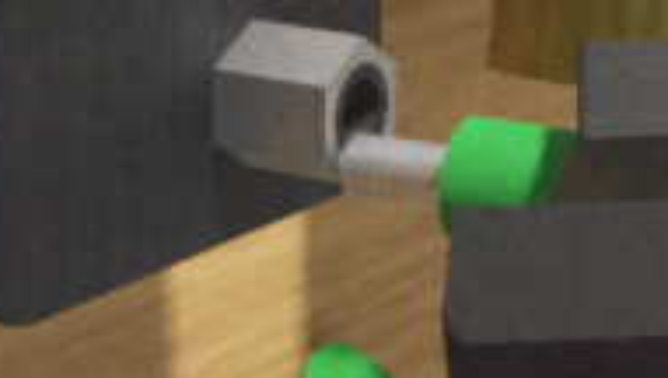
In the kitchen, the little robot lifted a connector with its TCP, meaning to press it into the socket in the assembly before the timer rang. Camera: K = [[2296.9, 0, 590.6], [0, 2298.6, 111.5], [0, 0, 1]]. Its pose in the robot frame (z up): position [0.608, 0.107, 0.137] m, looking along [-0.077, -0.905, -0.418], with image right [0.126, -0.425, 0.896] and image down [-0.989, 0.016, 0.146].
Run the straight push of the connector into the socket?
Not yet. Swing the connector's rear end 2° toward the bottom of the picture and 3° nearer to the camera, pivoting on its leading end. Shift the connector 0.0045 m toward the top of the picture and 0.0010 m further from the camera. Then push it straight in.

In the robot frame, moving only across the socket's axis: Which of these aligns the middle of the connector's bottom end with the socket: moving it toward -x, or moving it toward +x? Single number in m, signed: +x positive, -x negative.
0.0044

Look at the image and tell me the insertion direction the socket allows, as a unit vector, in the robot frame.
[0.00, 0.00, -1.00]

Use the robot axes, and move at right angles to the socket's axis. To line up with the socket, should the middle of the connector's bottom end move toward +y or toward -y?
-y

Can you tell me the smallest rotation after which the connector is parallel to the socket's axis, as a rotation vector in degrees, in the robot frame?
[-3, -2, 0]

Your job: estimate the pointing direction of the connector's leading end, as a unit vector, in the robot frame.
[-0.03, 0.05, -1.00]

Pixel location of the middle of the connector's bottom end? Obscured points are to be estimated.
[348, 165]

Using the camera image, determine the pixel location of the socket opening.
[361, 112]

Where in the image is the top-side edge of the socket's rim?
[367, 77]

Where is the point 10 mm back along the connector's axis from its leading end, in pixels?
[456, 180]

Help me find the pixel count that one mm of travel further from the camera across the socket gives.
6.1

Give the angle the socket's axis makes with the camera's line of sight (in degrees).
60

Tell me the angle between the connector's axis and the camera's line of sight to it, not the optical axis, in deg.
62

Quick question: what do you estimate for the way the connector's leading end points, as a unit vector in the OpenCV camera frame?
[-0.92, -0.11, 0.37]

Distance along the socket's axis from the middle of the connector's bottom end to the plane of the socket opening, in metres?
0.0003 m

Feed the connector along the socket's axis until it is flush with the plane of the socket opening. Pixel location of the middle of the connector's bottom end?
[345, 164]
